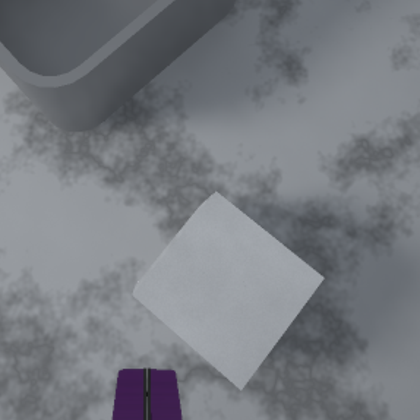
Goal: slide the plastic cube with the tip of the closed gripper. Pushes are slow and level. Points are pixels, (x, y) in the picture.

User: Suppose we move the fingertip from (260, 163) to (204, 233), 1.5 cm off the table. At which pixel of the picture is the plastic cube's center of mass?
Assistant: (217, 282)

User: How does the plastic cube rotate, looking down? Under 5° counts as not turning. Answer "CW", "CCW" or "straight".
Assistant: CCW
